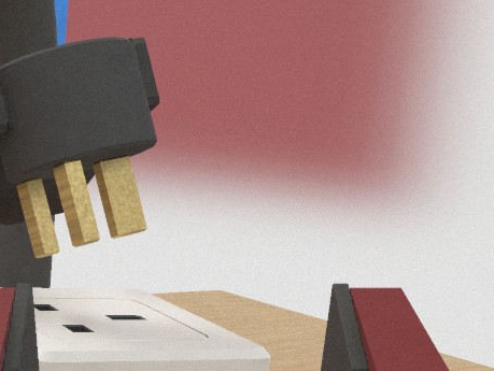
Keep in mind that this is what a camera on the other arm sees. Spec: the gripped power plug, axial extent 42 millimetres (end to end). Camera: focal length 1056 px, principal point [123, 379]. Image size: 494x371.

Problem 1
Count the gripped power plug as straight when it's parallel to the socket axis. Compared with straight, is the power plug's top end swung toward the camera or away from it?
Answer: The top end is swung away from the camera.
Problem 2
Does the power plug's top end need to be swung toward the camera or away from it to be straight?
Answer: The top end needs to be swung toward the camera.
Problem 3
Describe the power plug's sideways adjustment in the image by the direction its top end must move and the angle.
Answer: Right, 19°
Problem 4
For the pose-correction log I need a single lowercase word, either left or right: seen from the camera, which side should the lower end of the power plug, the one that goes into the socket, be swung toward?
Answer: left
